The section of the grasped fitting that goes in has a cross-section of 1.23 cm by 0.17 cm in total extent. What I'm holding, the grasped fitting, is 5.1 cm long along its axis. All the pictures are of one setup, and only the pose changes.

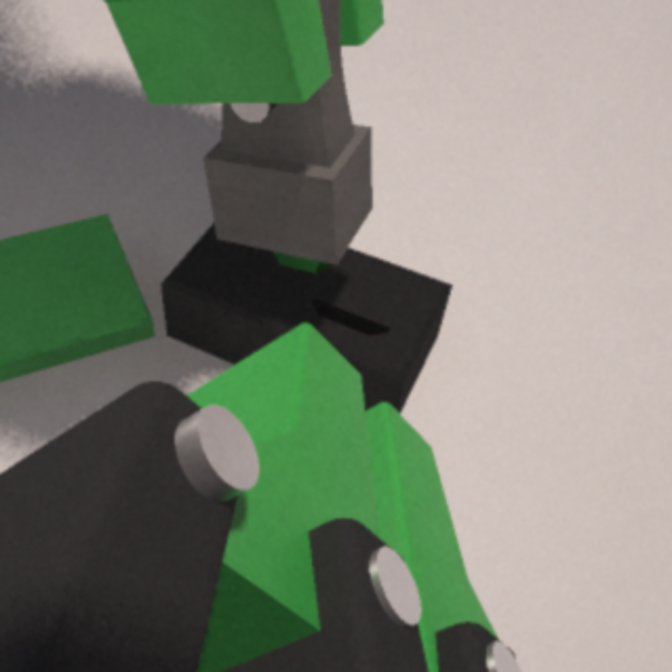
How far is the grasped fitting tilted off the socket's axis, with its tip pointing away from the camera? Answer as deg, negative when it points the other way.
-5.4
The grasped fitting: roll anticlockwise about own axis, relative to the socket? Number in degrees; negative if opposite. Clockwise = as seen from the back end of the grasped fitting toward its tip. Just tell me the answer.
+1.9
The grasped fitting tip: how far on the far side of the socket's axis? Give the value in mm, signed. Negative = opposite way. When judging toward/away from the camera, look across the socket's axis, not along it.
+4.1
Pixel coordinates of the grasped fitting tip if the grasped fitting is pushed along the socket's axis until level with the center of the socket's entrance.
[297, 295]
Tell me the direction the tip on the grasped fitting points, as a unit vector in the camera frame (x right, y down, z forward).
[0.09, 0.75, 0.66]
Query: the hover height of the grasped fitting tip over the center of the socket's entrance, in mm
6.7

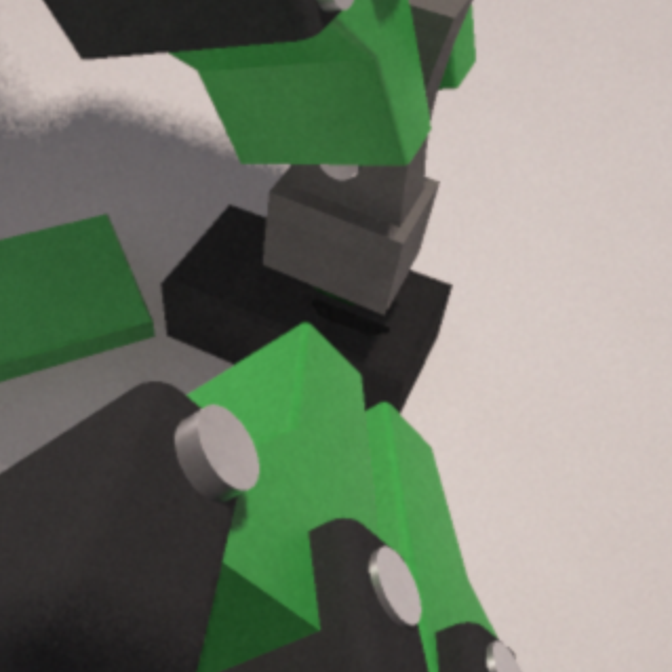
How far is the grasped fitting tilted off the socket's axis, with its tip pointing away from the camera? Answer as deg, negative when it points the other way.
+0.6
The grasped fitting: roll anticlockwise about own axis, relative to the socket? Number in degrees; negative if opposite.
0.0
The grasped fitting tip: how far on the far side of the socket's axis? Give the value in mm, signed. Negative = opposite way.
+1.0
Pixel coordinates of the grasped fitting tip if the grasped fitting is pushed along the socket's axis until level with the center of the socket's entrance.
[333, 312]
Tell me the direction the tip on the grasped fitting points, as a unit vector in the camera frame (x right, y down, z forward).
[-0.07, 0.66, 0.75]
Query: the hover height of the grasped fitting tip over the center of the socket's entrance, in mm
4.1

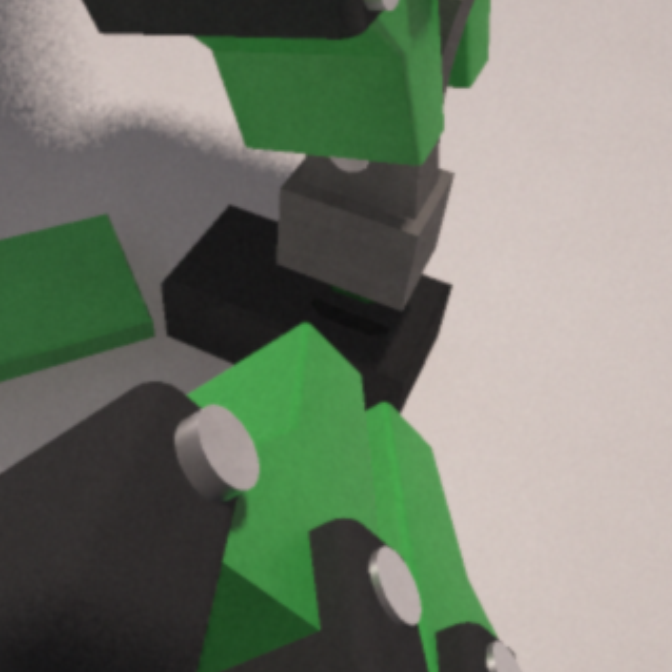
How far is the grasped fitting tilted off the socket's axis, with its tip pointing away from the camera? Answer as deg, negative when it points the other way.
0.0
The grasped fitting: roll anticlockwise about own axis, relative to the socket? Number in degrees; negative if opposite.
0.0
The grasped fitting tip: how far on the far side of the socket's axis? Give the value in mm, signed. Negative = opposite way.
0.0
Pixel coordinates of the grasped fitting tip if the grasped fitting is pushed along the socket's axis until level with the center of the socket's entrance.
[348, 319]
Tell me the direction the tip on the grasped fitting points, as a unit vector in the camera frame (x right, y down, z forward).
[-0.03, 0.67, 0.74]
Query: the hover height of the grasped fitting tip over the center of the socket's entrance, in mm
5.9

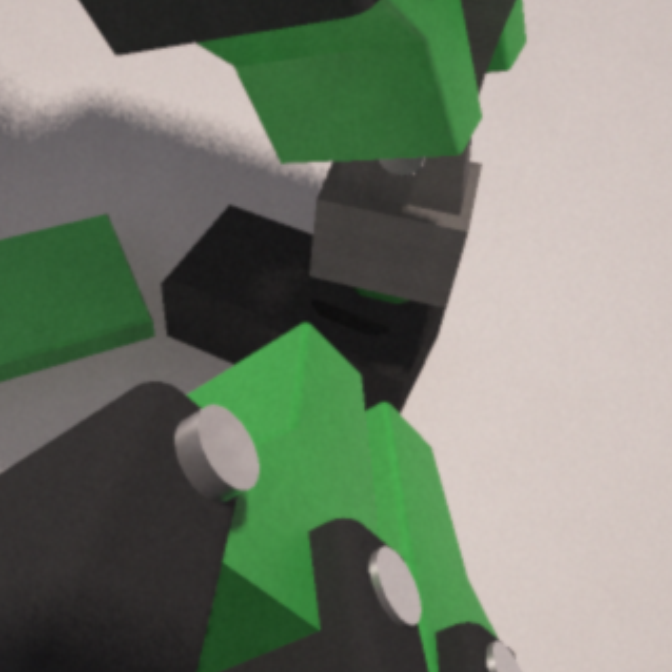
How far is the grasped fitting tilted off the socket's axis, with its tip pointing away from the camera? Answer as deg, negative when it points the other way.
0.0
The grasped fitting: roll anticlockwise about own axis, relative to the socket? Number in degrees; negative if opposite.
+10.3
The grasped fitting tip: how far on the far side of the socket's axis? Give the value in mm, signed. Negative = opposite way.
-0.9
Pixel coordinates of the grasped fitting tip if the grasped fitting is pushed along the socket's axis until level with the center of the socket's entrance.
[374, 327]
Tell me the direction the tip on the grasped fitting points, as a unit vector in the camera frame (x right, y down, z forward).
[-0.03, 0.67, 0.74]
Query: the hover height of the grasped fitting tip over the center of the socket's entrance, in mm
7.3

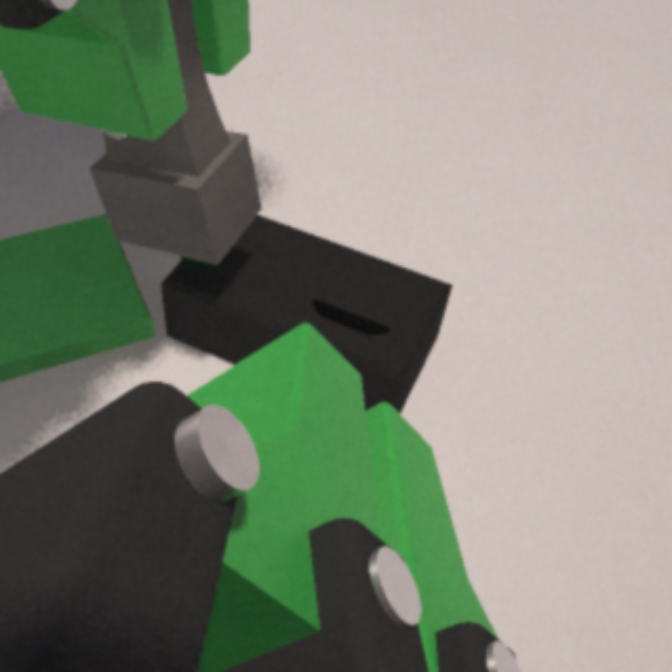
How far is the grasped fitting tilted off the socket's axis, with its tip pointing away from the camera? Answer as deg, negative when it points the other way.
-3.7
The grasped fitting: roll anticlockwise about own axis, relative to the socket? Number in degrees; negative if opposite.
0.0
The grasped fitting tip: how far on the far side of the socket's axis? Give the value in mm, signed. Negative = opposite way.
+10.7
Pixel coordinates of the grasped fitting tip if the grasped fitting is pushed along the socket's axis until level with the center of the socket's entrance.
[200, 267]
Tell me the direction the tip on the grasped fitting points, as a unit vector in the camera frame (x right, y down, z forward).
[0.14, 0.71, 0.69]
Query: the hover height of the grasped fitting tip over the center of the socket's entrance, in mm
0.9

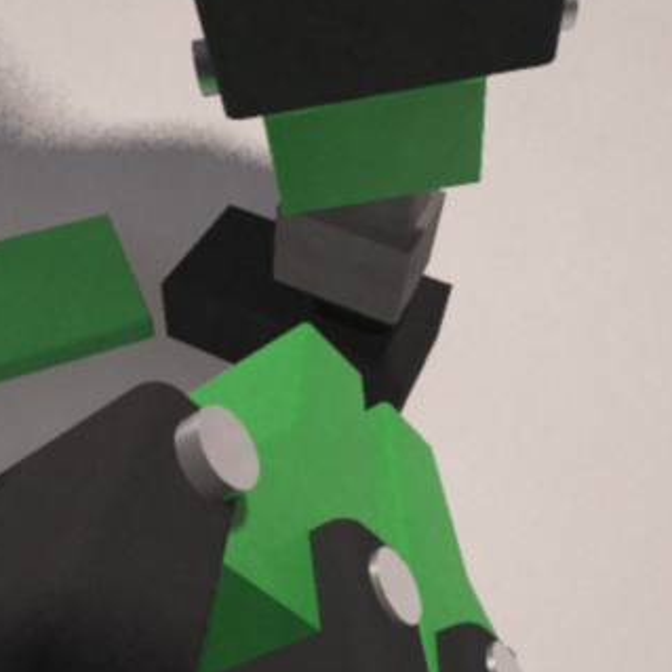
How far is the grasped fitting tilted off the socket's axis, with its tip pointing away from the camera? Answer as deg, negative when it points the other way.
-0.2
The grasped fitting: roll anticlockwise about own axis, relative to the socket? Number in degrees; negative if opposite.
0.0
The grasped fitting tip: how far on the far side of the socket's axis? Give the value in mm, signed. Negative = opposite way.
+0.3
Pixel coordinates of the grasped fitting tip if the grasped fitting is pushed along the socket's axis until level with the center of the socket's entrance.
[345, 317]
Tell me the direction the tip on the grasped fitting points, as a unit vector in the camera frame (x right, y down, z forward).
[-0.03, 0.67, 0.74]
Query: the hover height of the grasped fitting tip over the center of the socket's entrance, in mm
2.3

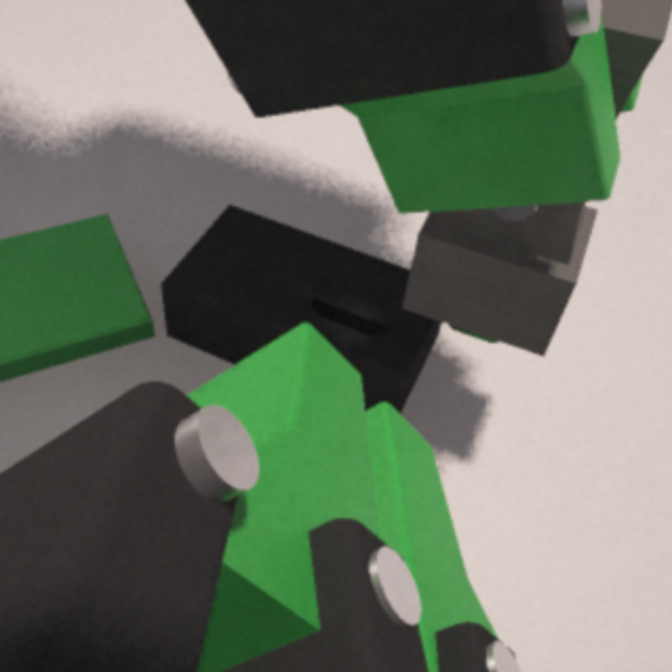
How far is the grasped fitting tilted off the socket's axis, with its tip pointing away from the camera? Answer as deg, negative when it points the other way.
+1.0
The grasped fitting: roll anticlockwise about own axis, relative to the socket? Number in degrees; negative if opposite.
+1.9
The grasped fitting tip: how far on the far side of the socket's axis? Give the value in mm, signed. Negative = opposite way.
-3.2
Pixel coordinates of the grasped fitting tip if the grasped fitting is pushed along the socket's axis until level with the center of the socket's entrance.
[463, 362]
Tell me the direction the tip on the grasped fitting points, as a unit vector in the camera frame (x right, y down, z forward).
[-0.01, 0.66, 0.75]
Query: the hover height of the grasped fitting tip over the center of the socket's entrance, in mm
6.9

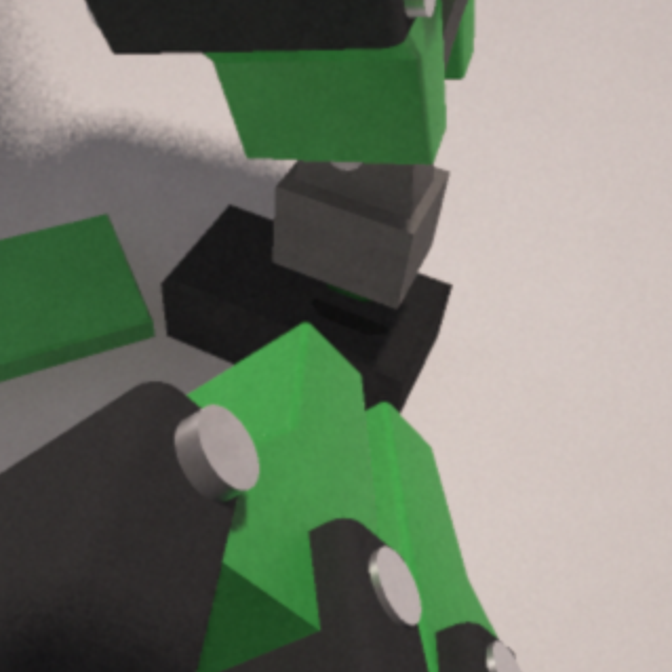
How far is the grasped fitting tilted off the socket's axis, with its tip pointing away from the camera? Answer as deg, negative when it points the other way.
0.0
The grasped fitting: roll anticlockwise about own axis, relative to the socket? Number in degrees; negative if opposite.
0.0
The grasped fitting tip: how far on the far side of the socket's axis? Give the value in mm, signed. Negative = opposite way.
+0.2
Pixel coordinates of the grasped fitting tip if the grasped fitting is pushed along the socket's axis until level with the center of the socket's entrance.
[344, 318]
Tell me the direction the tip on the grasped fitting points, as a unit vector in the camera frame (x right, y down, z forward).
[-0.03, 0.67, 0.74]
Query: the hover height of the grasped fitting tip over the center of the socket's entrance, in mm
6.0
